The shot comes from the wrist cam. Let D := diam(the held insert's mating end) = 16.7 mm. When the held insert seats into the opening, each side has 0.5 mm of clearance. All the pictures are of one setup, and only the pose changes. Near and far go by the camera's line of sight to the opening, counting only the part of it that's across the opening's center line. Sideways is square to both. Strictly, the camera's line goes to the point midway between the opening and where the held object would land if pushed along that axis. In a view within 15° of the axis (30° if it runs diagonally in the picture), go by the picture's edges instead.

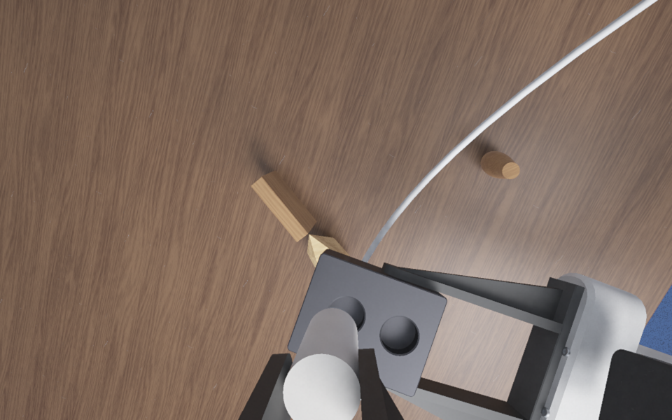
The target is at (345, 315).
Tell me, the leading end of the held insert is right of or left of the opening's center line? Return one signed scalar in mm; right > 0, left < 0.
-5
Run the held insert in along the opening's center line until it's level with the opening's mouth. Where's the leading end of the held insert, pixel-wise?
(336, 311)
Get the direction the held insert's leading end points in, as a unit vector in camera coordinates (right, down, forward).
[0.04, 0.04, 1.00]

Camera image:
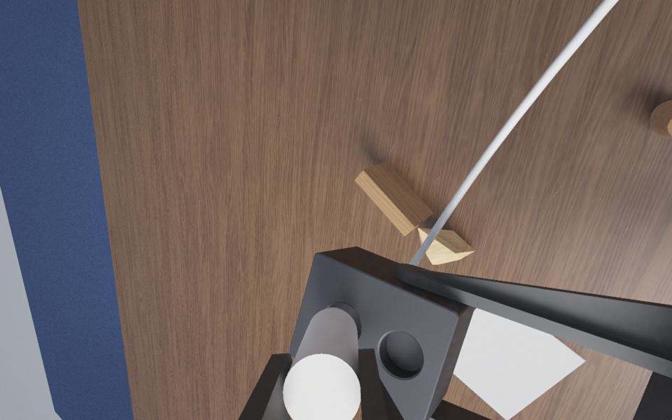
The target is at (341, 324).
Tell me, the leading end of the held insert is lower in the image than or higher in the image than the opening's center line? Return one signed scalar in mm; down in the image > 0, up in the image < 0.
0
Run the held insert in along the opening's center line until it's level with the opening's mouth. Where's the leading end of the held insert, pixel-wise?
(340, 323)
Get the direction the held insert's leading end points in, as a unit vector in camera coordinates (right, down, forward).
[0.04, 0.04, 1.00]

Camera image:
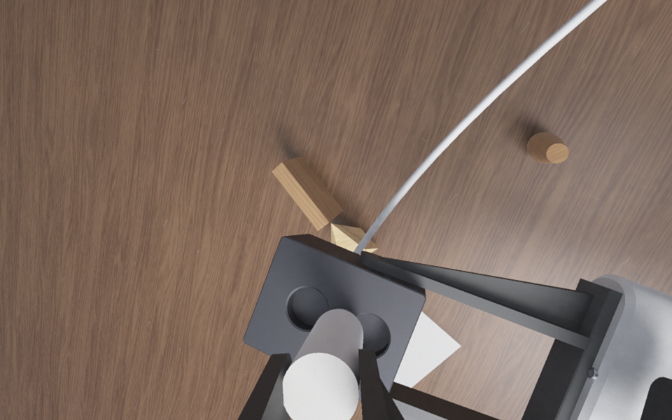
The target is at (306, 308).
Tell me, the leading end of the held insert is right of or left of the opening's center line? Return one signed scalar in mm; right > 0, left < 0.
14
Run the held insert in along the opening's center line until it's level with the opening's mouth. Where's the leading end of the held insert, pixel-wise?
(340, 328)
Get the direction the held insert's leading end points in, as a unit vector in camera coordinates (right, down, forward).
[0.09, 0.05, 0.99]
